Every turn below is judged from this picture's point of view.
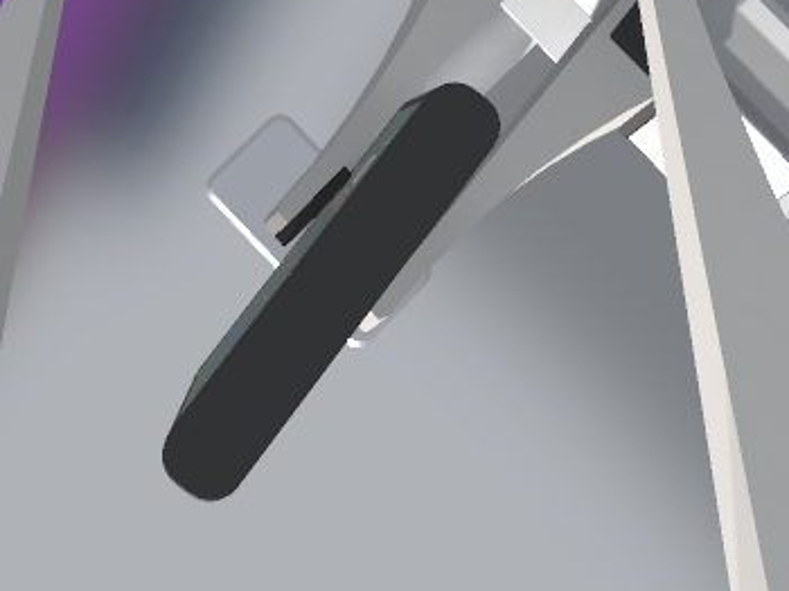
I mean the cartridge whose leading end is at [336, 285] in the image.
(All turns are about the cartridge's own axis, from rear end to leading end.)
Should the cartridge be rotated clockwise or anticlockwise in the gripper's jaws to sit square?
clockwise

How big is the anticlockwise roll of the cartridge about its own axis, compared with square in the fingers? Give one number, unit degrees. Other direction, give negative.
8
